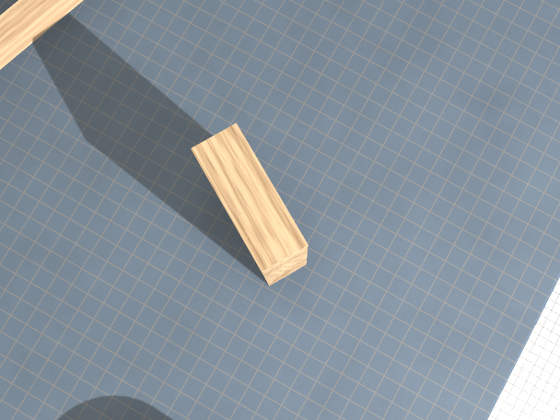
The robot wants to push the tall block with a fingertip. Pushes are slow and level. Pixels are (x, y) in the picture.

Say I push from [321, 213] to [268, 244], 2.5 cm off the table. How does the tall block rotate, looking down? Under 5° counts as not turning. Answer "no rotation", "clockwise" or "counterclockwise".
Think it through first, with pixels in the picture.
In the picture, it goes mostly left.
The center of mass is at [254, 212]. Projected to the push's height, it's at [256, 218].
The push's line passes below the center of mass.
Pushing left, below the center of mass, turns it clockwise.
Answer: clockwise
